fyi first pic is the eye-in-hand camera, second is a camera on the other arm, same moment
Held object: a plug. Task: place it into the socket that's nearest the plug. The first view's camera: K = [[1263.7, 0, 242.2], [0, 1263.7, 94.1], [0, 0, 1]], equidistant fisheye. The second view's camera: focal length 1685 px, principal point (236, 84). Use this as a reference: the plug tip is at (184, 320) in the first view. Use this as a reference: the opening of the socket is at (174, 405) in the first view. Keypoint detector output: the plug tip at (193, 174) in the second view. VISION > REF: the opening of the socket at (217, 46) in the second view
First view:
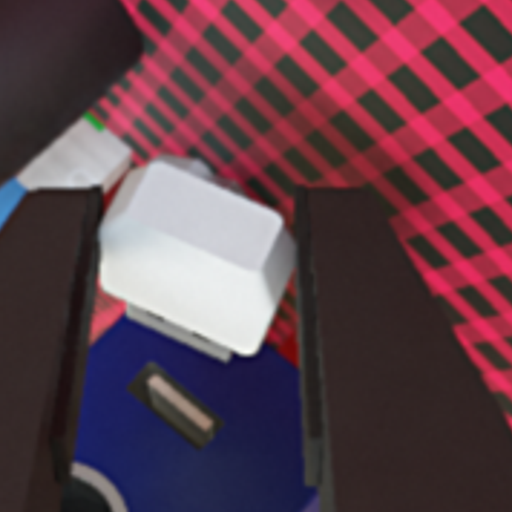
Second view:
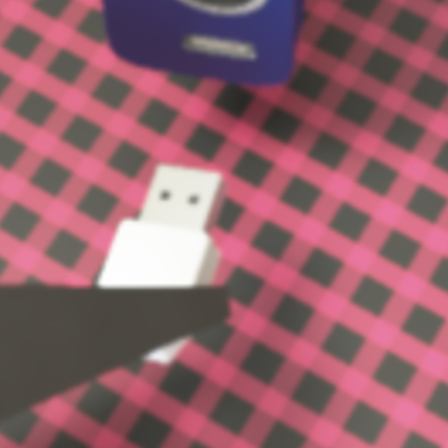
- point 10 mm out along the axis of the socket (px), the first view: (170, 381)
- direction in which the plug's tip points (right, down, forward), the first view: [-0.09, 0.43, 0.90]
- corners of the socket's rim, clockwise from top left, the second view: (182, 34), (252, 45), (252, 58), (183, 47)
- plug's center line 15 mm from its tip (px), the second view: (166, 252)
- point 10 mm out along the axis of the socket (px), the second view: (207, 96)
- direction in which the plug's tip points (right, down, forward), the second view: [0.30, -0.85, 0.43]
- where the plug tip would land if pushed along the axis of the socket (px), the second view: (218, 55)
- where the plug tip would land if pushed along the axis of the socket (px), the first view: (192, 385)
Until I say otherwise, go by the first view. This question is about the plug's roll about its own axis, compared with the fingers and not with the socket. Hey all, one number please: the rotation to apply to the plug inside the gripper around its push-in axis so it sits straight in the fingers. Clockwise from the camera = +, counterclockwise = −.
-24°
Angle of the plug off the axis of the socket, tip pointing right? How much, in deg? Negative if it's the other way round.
-4
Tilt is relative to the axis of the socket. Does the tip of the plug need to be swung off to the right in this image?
Yes.
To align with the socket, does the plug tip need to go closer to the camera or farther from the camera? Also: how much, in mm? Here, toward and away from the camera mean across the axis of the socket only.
2 mm closer
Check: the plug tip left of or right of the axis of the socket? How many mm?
3 mm right
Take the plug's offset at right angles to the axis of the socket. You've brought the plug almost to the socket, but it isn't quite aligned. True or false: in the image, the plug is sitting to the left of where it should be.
False
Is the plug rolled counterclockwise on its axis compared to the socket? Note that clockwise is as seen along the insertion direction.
yes
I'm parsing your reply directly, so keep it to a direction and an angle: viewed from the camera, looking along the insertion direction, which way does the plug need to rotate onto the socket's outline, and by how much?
clockwise 17°
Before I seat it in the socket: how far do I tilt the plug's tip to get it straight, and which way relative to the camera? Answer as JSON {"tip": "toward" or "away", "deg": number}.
{"tip": "toward", "deg": 6}
